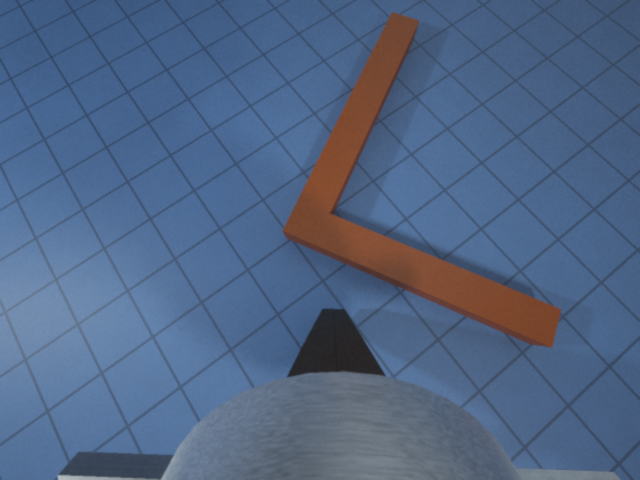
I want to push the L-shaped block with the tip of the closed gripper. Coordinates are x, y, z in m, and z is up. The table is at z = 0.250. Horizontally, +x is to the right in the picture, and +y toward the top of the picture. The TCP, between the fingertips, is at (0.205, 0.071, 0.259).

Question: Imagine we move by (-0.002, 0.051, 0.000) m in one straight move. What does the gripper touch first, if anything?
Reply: The L-shaped block
